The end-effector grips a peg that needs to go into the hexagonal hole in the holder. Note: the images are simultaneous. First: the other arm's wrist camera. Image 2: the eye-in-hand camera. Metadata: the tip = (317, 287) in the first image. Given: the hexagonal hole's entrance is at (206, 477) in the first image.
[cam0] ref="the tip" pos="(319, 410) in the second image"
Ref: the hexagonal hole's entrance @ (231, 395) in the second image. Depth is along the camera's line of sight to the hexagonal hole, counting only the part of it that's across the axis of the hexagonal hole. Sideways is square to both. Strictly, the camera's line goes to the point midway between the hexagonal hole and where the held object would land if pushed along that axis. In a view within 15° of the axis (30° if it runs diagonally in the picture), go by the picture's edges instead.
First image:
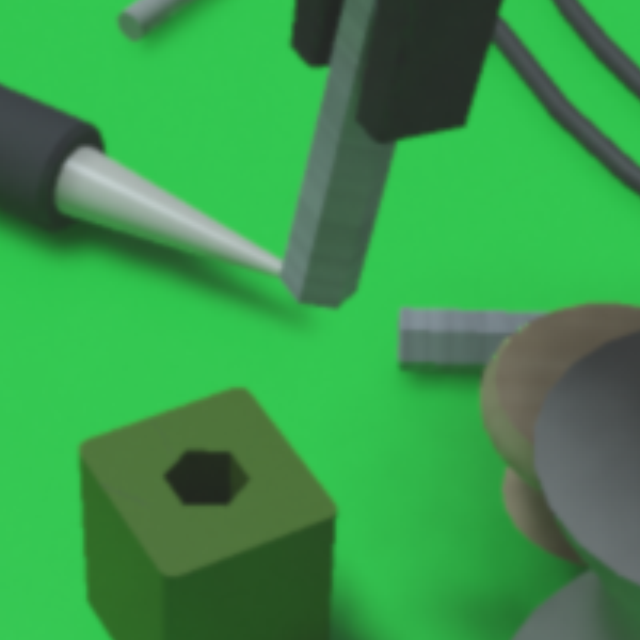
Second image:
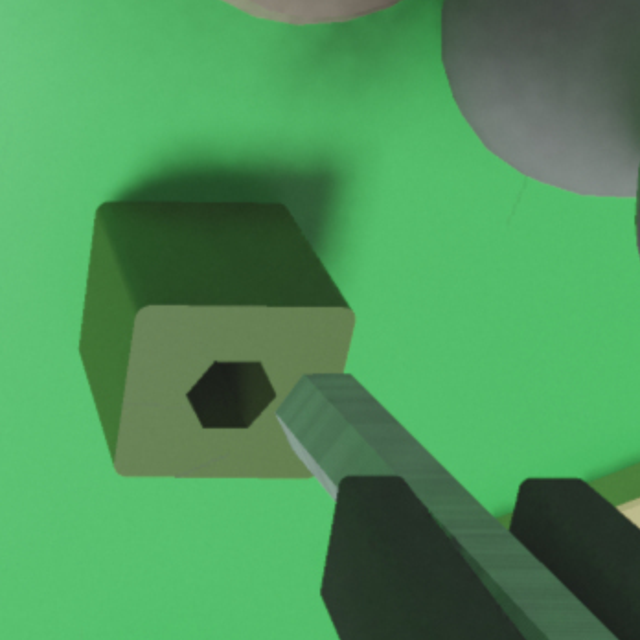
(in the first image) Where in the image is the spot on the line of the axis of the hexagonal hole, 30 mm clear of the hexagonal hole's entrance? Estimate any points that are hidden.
(207, 277)
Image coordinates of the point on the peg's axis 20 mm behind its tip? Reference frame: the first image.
(356, 136)
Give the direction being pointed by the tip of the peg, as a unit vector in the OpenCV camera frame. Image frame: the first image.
[-0.22, 0.68, 0.70]
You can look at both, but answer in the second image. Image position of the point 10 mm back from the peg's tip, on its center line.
(361, 456)
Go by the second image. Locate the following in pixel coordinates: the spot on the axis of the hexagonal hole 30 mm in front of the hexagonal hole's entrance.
(308, 567)
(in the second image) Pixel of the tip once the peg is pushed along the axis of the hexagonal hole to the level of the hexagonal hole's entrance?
(254, 288)
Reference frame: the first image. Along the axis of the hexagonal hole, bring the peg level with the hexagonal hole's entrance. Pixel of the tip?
(309, 441)
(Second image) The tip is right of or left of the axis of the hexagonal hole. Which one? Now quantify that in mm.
right, 7.1 mm
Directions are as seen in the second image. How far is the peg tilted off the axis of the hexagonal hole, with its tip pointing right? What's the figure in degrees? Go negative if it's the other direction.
-6.6
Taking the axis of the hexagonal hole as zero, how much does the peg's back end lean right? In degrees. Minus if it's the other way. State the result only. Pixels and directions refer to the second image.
6.6
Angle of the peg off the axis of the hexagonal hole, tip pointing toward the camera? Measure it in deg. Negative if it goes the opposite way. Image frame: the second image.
-7.1
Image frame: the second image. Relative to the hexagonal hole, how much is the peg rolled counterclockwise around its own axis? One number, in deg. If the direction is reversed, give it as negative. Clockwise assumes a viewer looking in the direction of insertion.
0.0
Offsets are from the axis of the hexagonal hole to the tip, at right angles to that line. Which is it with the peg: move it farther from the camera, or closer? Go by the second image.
Move it farther from the camera, 11.3 mm.
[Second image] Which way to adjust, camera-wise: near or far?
Far.
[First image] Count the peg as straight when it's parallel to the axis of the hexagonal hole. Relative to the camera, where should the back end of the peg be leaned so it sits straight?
Toward the camera
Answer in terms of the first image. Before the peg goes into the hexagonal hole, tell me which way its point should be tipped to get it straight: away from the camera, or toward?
Away
